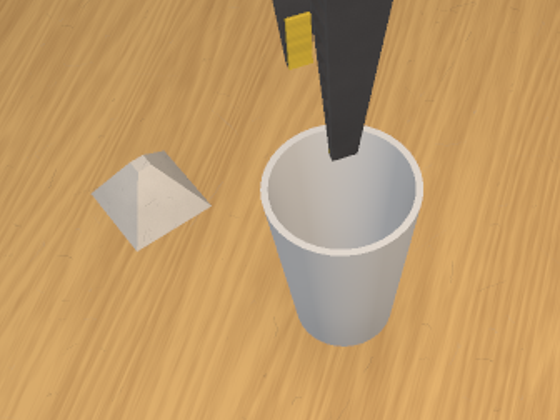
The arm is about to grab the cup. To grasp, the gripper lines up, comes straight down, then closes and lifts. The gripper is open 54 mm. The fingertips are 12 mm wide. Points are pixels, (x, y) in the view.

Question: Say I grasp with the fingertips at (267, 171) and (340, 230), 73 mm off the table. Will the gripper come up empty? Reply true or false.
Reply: false
